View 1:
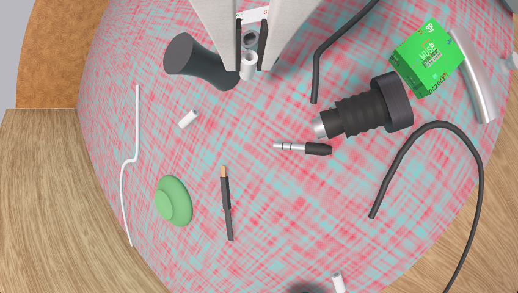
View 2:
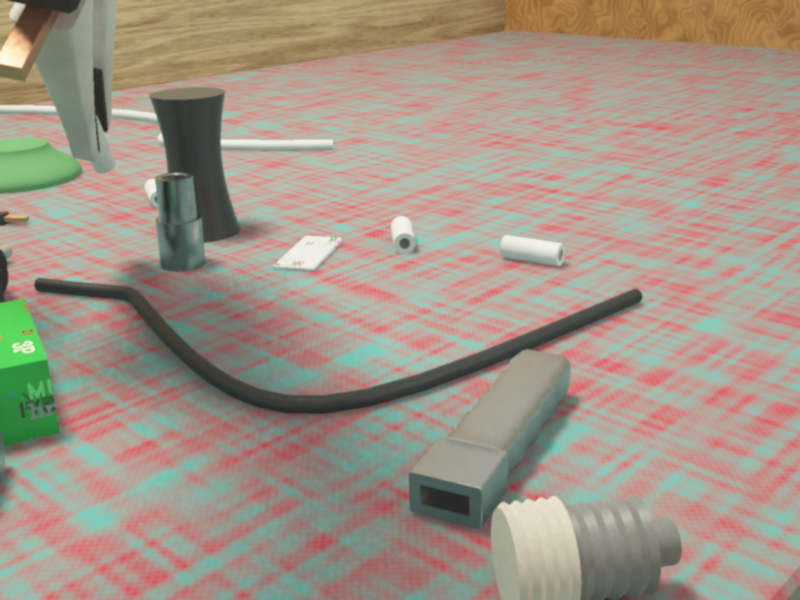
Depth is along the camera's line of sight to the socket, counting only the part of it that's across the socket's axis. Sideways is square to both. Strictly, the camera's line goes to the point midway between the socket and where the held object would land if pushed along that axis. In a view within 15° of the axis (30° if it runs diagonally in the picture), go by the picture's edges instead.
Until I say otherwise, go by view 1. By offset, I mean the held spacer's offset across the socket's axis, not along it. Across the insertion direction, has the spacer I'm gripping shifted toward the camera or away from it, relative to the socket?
It has shifted toward the camera.
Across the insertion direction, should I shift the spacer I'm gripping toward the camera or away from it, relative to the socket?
I should shift it away from the camera.
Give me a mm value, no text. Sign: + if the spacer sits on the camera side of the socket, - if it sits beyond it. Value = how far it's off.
23
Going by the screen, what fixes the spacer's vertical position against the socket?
Bring it higher
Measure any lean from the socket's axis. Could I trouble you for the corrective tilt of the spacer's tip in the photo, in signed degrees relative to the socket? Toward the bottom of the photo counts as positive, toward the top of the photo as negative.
-24°
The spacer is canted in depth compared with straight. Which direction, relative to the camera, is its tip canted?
Away from the camera
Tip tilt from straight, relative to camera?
22° away from the camera.
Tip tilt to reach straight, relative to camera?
22° toward the camera.
